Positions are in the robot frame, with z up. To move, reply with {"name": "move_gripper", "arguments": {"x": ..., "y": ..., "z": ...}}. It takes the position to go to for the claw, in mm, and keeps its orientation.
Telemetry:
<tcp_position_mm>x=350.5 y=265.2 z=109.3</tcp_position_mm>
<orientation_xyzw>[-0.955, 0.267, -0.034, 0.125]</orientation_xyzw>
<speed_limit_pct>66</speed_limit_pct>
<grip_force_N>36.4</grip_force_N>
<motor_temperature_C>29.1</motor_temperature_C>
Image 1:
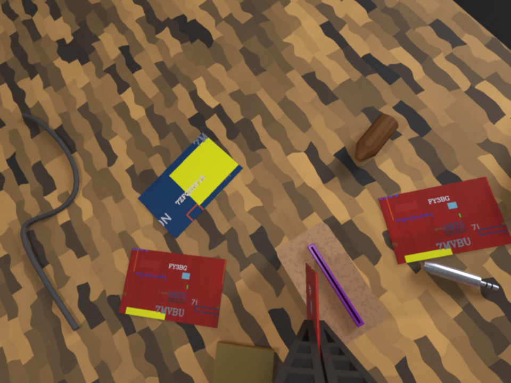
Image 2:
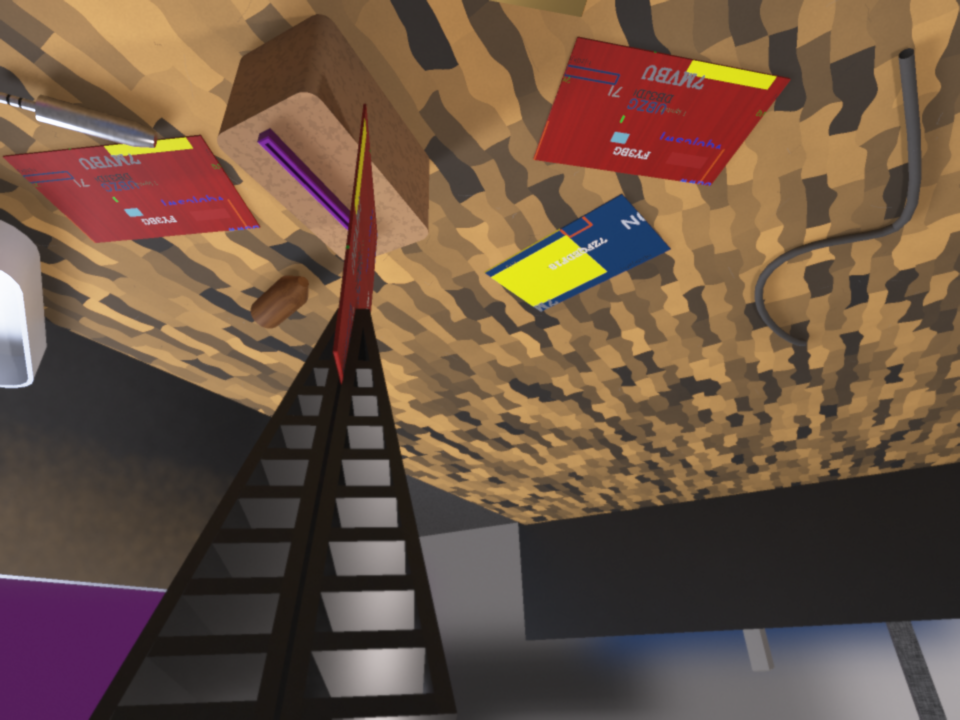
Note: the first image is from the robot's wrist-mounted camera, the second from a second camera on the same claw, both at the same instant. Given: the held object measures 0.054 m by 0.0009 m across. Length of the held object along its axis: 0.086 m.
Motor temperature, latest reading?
29.1 C

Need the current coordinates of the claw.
x=350.5 y=265.2 z=109.3

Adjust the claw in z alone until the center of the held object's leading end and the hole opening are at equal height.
{"name": "move_gripper", "arguments": {"x": 350.5, "y": 265.2, "z": 107.0}}
